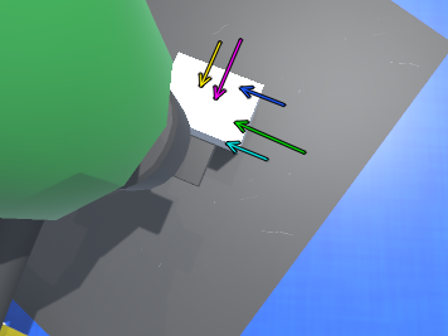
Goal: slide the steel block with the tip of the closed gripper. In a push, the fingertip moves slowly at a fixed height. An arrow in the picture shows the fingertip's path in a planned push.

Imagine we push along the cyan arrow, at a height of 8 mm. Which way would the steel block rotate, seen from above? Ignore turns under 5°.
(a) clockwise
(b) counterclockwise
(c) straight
a
